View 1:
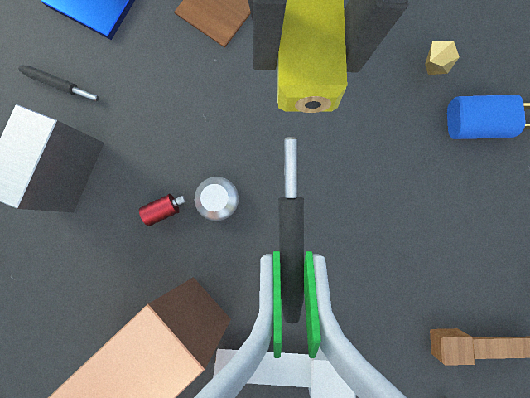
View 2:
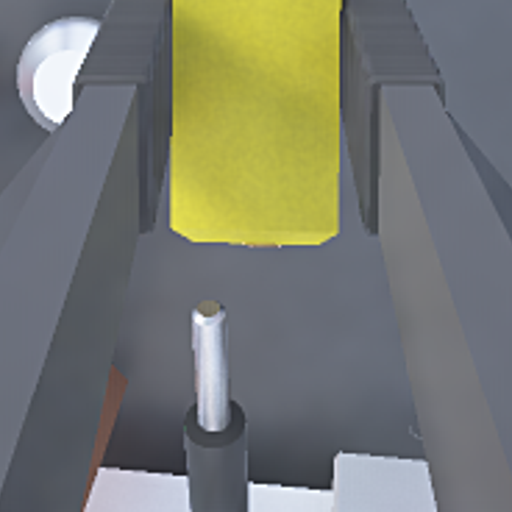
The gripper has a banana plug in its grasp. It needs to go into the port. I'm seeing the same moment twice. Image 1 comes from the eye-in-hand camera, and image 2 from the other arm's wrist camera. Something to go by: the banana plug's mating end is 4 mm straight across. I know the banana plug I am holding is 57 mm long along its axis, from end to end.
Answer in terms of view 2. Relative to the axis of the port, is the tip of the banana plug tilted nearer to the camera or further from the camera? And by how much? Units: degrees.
nearer, 21°
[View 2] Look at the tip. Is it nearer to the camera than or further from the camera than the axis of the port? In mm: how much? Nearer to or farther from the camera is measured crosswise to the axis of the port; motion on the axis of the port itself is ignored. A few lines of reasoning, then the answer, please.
View 2: tip at (208, 308), port at (264, 229)
View 1: tip at (290, 137), port at (313, 104)
Let g be the gap along the axis, d the offset away from view 2's camera, and s the offset to the right in view 2
s ≈ -6.5 mm
In view 2 it looks 8.9 mm out along the axis: 0.94 g - 0.34 d - 0.01 s = 8.9
In view 1 it looks 8.6 mm out along the axis: 0.9 g + 0.43 d + 0.09 s = 8.6
Solving: g = 9.7 mm, d = 1.0 mm
=> further, 1.0 mm
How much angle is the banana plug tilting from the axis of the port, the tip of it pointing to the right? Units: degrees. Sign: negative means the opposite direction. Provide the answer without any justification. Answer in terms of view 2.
-2
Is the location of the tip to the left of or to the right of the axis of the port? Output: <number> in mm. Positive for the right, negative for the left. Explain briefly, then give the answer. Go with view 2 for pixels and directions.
Tip at (208, 308), port at (264, 229)
Gap along the axis ≈ 9.8 mm
Pushed straight in, it lands at (209, 226)
Its miss has a component of 55.3 px to the left
Scale that way ≈ 8.47 px/mm
Offset = 55.3 / 8.47 = 6.5 mm
=> -6.5
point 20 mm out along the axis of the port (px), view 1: (314, 171)
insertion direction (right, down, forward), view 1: [0.00, -0.98, 0.18]
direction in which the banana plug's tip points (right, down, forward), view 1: [-0.02, -0.98, -0.18]
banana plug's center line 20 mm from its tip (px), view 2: (215, 433)
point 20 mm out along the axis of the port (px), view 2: (263, 398)
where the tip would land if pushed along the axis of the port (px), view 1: (290, 105)
